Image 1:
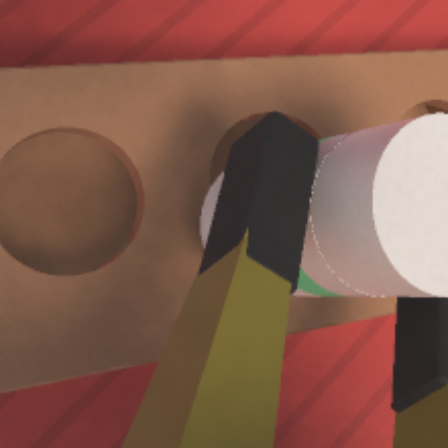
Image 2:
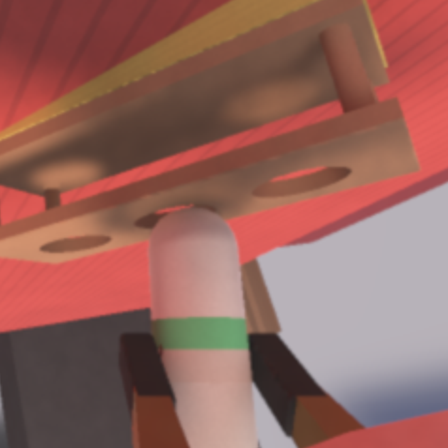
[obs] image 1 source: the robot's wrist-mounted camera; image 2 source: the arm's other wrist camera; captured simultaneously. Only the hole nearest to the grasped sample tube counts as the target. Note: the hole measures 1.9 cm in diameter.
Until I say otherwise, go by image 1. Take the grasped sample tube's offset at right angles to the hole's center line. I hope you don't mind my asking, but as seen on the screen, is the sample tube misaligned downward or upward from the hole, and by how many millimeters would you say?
Downward, 5.0 mm
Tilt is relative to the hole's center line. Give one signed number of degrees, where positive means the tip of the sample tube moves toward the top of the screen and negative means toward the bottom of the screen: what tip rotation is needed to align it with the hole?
-5
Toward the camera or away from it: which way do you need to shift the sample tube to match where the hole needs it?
Away
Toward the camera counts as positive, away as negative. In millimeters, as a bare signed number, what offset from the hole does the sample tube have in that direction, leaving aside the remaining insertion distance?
7.2
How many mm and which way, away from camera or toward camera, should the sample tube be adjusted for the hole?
7.2 mm away from the camera.
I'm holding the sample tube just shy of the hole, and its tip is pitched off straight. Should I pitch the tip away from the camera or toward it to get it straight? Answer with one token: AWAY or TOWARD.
AWAY
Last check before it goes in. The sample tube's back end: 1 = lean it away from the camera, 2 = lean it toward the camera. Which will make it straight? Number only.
2
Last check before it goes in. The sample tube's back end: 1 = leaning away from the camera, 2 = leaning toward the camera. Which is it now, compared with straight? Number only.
1
